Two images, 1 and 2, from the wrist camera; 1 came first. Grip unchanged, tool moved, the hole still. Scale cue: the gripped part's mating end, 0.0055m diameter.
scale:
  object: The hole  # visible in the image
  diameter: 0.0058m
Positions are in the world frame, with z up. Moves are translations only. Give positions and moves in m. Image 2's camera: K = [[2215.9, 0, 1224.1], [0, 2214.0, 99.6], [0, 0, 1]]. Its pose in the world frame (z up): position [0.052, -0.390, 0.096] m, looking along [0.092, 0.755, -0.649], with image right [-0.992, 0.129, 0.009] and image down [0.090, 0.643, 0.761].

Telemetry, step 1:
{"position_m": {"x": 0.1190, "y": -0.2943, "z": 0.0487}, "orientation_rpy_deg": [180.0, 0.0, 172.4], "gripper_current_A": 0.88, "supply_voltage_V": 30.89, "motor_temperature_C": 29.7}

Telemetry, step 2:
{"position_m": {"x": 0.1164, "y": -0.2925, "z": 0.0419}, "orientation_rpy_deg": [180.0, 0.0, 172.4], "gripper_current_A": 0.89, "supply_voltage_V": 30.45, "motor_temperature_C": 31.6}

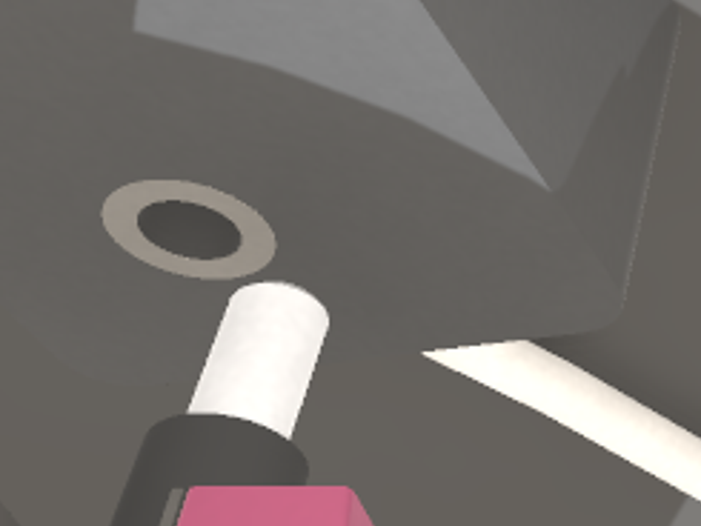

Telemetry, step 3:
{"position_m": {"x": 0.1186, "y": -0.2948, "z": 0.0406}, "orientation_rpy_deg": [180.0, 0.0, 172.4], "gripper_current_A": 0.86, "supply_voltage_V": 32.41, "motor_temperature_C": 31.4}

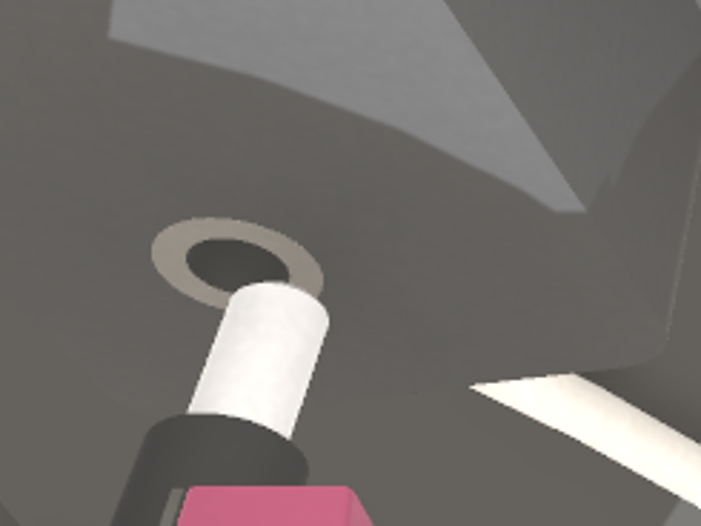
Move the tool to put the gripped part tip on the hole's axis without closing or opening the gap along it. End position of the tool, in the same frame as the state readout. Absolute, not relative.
{"x": 0.1214, "y": -0.2959, "z": 0.0406}

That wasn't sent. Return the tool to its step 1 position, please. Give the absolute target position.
{"x": 0.1190, "y": -0.2943, "z": 0.0487}

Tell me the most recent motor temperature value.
31.4 C

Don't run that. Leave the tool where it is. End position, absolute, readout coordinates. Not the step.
{"x": 0.1186, "y": -0.2948, "z": 0.0406}
